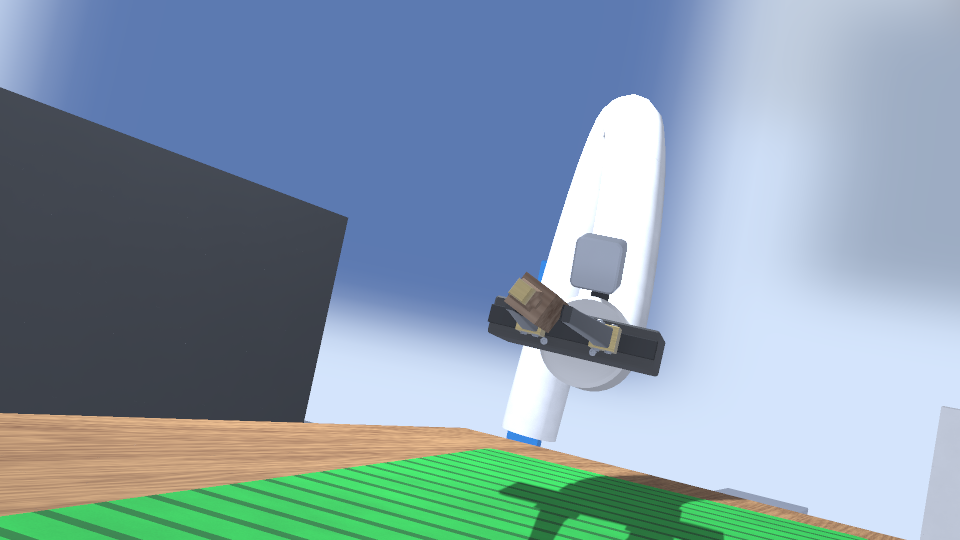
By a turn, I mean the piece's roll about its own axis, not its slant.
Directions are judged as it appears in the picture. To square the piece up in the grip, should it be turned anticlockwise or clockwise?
anticlockwise
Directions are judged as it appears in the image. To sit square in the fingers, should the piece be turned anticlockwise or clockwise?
anticlockwise
